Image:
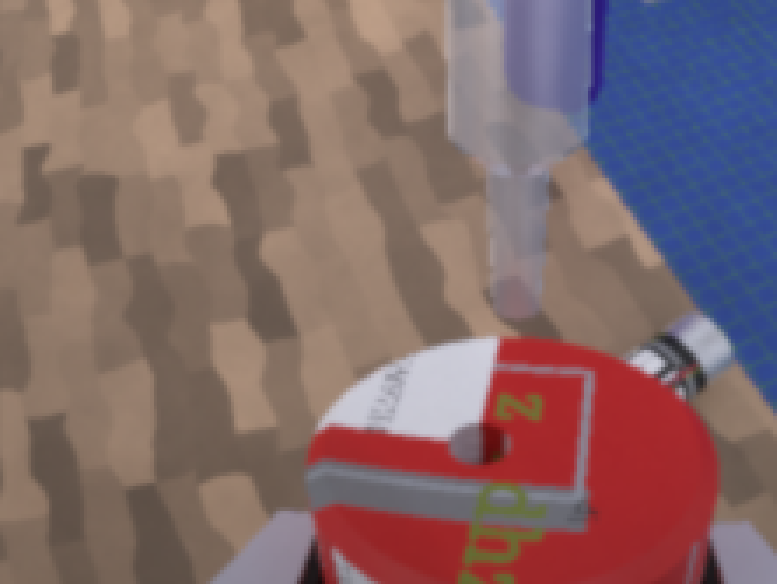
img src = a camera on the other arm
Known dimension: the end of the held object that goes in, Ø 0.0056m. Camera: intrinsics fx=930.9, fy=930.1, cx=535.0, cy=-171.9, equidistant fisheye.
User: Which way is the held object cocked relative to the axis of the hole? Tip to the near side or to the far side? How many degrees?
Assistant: 0.0 deg
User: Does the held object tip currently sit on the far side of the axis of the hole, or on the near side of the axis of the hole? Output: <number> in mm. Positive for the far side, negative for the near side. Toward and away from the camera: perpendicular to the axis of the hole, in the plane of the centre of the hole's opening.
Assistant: 6.8
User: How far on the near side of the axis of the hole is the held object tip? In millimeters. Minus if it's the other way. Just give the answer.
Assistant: -6.8
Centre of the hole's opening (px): (479, 443)
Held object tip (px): (516, 305)
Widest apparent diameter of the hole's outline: 63 px
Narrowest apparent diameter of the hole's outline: 42 px
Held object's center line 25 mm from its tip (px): (518, 66)
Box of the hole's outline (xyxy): [447, 422, 511, 464]
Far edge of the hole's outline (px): (479, 422)
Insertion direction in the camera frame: [-0.01, 0.99, 0.13]
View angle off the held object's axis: 53.0 deg
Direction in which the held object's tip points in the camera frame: [-0.01, 0.99, 0.13]
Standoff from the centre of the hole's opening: 12.3 mm
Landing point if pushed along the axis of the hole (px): (516, 397)
